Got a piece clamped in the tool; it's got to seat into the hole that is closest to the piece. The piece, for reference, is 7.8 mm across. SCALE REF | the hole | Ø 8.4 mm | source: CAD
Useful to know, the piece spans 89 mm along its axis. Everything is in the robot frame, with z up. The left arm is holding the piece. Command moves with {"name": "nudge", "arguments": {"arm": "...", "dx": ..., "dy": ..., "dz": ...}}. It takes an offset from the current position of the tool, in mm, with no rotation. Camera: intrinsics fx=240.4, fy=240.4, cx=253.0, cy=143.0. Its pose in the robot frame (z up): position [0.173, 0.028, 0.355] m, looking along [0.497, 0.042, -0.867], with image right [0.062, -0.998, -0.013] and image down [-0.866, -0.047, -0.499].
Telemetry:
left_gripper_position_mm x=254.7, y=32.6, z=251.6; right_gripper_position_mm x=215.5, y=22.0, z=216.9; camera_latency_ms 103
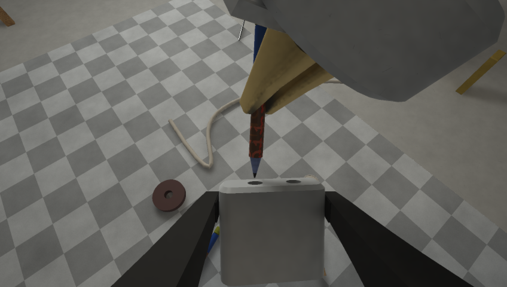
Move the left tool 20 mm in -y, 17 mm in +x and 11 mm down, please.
{"name": "nudge", "arguments": {"arm": "left", "dx": 17.0, "dy": -20.0, "dz": -11.0}}
